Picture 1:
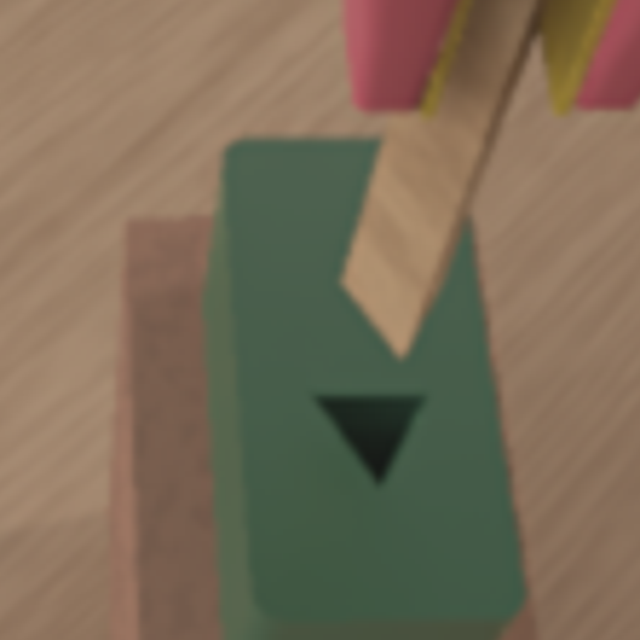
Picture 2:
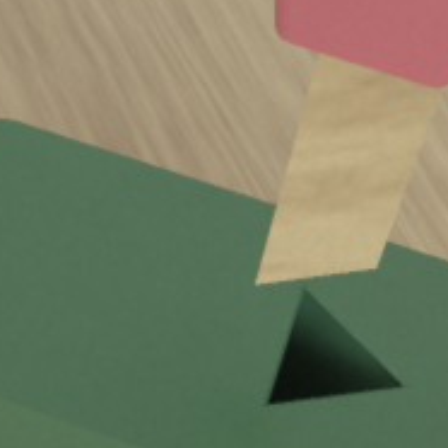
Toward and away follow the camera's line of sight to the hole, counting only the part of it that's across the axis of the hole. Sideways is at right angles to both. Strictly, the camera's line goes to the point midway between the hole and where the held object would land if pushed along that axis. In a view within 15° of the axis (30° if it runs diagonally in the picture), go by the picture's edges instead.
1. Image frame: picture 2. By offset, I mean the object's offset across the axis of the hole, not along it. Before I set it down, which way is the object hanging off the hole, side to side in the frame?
Left
